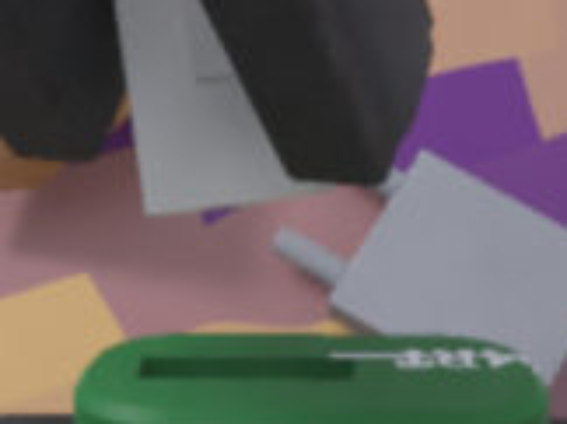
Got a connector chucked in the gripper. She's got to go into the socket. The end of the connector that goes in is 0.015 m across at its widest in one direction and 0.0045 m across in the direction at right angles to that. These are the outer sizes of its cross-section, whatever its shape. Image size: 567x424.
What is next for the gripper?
Tilt the connector's tail end 8° to the right and 9° toward the viewer, pivoting on its leading end. Shift the connector 15.8 mm toward the viewer. Then slide it straight in.

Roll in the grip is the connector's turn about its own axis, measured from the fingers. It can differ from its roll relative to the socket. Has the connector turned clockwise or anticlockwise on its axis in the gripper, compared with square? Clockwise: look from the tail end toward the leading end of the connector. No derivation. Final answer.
anticlockwise

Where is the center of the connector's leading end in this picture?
(241, 203)

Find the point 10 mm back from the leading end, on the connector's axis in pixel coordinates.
(224, 79)

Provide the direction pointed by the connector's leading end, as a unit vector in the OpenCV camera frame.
[0.13, 0.99, 0.09]

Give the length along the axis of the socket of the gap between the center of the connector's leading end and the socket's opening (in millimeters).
8.8

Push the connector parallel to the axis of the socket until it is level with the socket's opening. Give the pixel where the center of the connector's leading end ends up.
(241, 308)

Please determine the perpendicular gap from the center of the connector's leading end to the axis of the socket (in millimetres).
15.8
